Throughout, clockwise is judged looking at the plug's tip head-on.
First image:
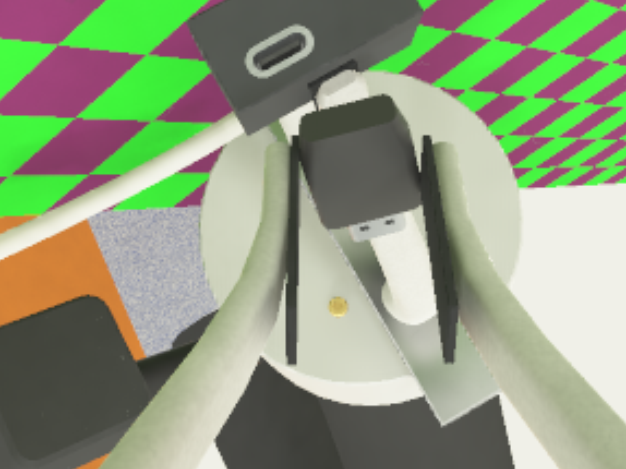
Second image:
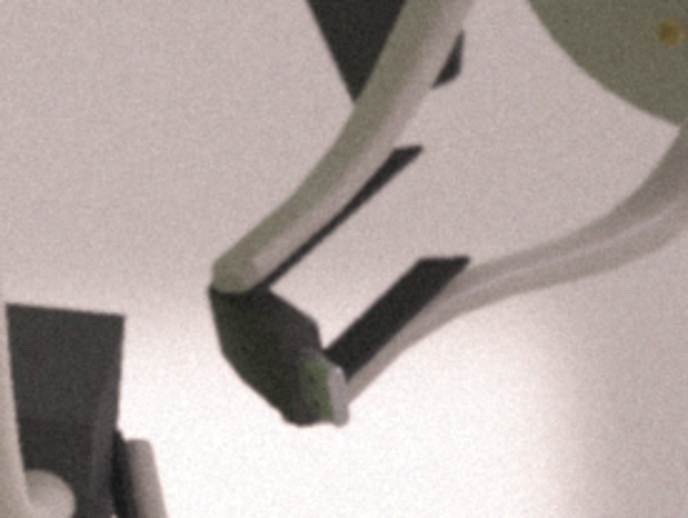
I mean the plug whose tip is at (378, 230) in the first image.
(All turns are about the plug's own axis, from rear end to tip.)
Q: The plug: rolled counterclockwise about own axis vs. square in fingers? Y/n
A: no

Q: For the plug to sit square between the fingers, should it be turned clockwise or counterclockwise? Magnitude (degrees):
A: 10 deg counterclockwise
